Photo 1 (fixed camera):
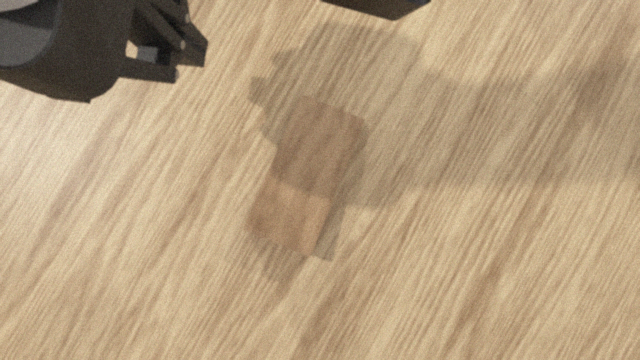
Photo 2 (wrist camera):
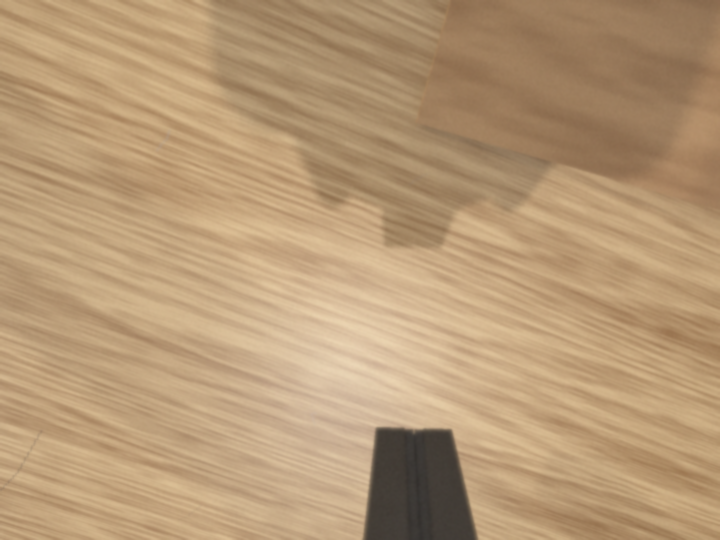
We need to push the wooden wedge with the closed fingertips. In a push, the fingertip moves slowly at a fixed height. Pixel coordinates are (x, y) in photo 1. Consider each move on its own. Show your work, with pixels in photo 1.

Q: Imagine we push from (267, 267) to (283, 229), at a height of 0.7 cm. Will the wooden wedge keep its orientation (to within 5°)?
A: Center of mass: (298, 190)
The line of the push goes through the center of mass.
That leaves almost no lever to turn it.
Answer: Yes.

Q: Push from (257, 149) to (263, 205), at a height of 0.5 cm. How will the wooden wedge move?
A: Center of mass: (298, 190)
Looking along the push, its line passes 2.3 cm right of the center of mass.
Pushing on the right turns it counterclockwise.
Answer: It slides, and turns counterclockwise by about 15° (seen from above).

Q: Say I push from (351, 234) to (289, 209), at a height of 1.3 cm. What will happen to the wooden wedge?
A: Center of mass: (298, 190)
Looking along the push, its line passes 1.3 cm left of the center of mass.
Pushing on the left turns it clockwise.
Answer: It slides, and turns clockwise by about 25° (seen from above).

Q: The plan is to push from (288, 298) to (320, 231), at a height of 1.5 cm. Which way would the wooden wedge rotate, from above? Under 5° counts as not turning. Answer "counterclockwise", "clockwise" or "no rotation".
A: Center of mass: (298, 190)
Looking along the push, its line passes 2.3 cm right of the center of mass.
Pushing on the right turns it counterclockwise.
Answer: counterclockwise

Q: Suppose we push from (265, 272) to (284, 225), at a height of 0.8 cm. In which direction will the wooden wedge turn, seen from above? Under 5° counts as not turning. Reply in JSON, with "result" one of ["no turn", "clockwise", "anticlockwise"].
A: Center of mass: (298, 190)
The line of the push goes through the center of mass.
That leaves almost no lever to turn it.
Answer: {"result": "no turn"}
